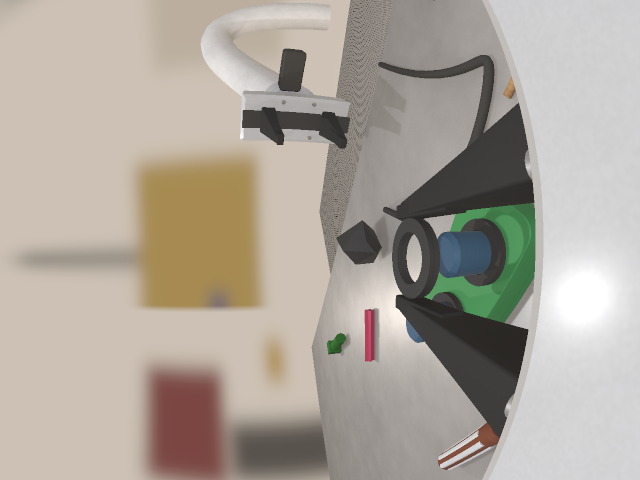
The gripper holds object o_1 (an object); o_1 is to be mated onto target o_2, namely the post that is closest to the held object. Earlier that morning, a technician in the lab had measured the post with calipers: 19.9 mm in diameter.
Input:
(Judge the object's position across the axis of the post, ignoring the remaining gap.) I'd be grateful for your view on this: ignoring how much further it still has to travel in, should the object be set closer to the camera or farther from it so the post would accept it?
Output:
farther

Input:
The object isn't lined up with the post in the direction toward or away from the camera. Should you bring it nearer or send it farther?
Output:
Farther

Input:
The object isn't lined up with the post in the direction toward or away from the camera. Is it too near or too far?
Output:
Too near

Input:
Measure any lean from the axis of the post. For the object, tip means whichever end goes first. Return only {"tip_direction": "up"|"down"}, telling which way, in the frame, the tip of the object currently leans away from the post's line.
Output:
{"tip_direction": "down"}

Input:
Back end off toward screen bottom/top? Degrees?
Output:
Toward screen top, 2°
